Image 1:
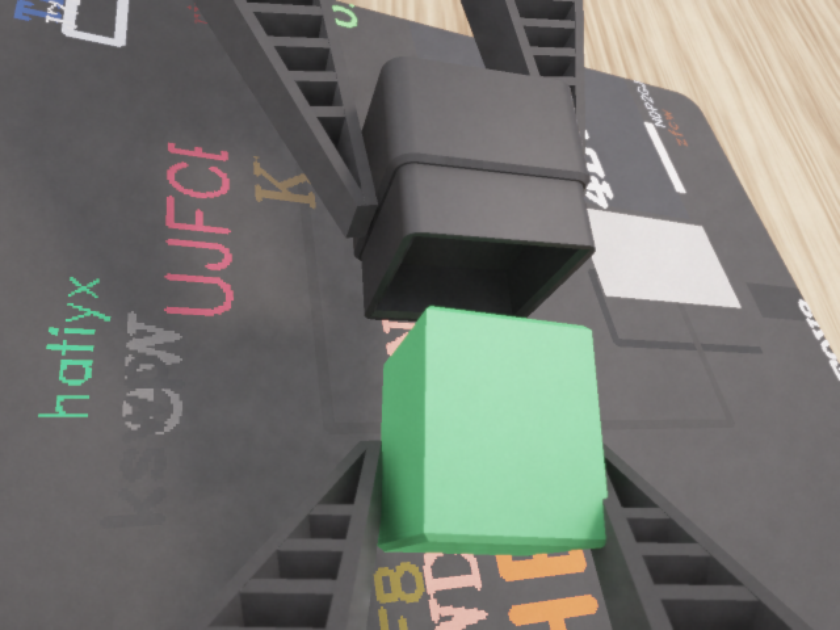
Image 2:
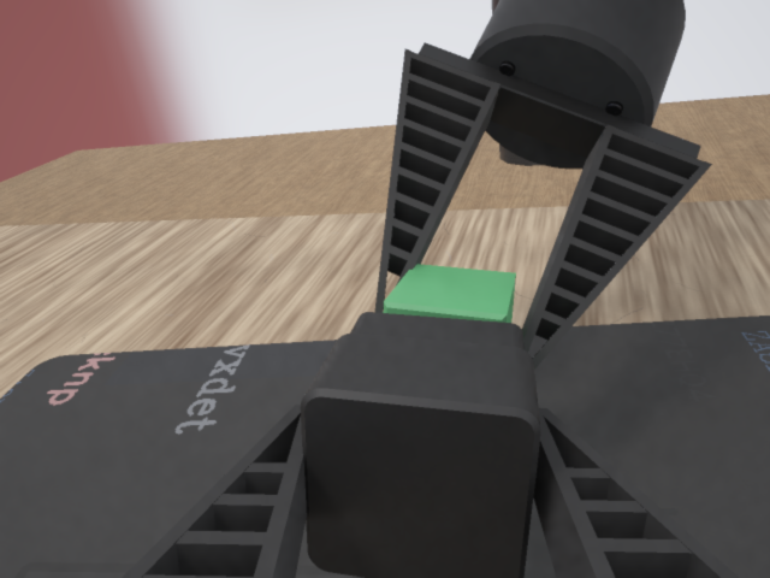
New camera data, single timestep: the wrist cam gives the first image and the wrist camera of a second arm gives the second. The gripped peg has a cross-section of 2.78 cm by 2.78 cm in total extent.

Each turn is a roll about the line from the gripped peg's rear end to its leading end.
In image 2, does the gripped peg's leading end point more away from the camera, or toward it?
Toward
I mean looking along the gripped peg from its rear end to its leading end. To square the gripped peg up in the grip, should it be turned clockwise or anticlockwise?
Anticlockwise
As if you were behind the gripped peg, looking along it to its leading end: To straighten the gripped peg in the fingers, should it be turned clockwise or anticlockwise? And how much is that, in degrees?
18.6 degrees anticlockwise
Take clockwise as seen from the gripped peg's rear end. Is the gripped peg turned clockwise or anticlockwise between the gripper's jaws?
Clockwise
